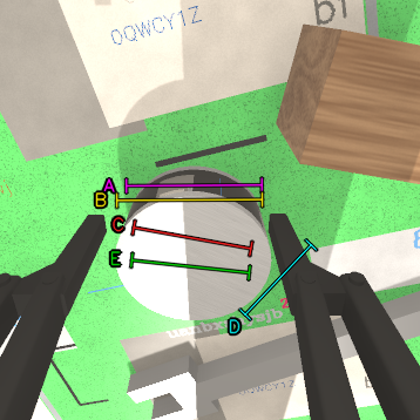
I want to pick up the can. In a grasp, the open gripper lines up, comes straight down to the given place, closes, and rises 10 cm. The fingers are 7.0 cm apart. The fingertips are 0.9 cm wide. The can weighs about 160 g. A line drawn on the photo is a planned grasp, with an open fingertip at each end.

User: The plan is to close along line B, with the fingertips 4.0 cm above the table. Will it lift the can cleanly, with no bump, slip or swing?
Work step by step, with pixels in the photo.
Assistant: Open fingertips: [116, 200] and [262, 199]
Way in: clear.
Between the pads: nothing. They close 0.5 cm short of it.
Answer: No
